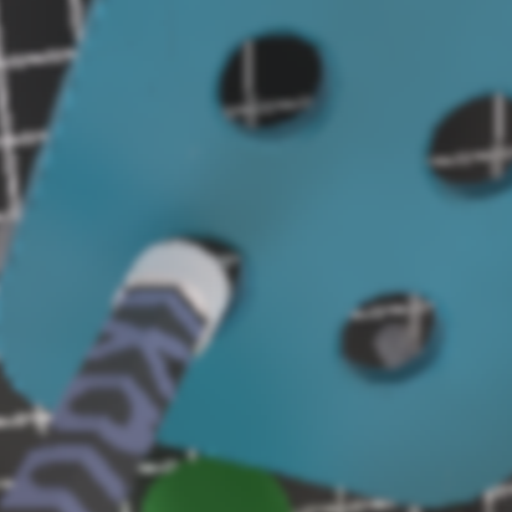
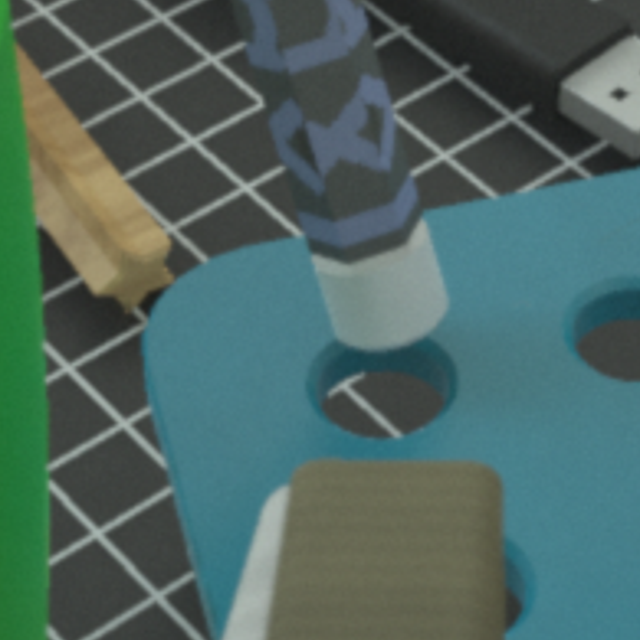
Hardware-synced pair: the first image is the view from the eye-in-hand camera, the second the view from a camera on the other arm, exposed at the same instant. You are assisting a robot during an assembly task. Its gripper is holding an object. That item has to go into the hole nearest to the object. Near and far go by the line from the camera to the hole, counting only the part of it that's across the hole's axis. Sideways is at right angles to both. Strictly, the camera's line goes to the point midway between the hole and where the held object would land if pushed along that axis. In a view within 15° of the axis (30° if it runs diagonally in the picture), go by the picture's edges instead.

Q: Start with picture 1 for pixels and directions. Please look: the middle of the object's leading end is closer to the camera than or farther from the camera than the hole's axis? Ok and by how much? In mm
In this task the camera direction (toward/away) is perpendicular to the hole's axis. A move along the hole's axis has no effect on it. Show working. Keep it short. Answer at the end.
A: Picture 1: leading end at [181, 282], hole at [194, 288]
Picture 2: leading end at [394, 324], hole at [382, 382]
Let g be the gap along the axis, d the offset away from picture 1's camera, and s the offset to the right in picture 1
s ≈ -1.1 mm
In picture 1 it looks -1.1 mm out along the axis: 0.45 g + 0.89 d + 0.01 s = -1.1
In picture 2 it looks 4.9 mm out along the axis: 0.68 g - 0.56 d - 0.48 s = 4.9
Solving: g = 3.8 mm, d = -3.2 mm
Answer: 3.2 mm closer

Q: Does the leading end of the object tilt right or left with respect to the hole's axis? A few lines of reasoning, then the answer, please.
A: Leading end at [181, 282]
30 mm back along its center line: [103, 429]
If it were straight, that would be at [225, 423]
The difference has a component of 118.7 px left
At about 11.12 px/mm, that's 118.7 / 11.12 = 10.7 mm
Its tail end leans asin(10.7 / 30) = 21° that way, so its leading end points right
Answer: right
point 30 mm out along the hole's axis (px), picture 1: [239, 427]
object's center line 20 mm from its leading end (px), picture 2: [334, 126]
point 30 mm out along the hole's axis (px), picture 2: [374, 128]
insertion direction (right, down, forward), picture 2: [-0.01, 0.77, 0.64]
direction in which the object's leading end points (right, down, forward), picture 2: [0.23, 0.89, 0.40]
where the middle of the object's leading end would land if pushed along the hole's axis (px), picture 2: [395, 355]
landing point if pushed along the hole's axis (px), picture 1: [176, 267]

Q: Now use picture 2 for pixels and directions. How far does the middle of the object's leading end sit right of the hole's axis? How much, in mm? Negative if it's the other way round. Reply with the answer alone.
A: 1.2

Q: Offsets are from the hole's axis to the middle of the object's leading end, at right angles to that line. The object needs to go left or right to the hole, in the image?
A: Left
